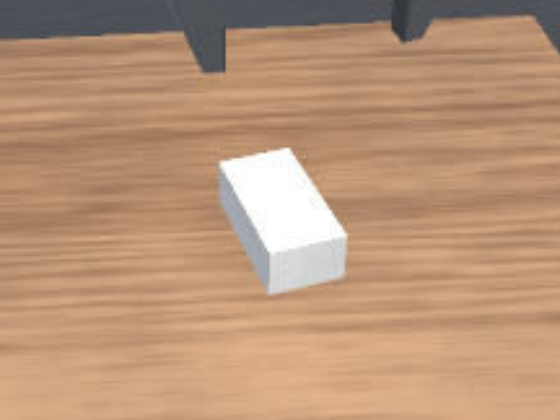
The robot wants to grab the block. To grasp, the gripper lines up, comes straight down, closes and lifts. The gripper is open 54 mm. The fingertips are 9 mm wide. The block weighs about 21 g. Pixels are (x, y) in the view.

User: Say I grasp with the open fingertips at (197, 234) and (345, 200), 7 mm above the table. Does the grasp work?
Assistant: Yes
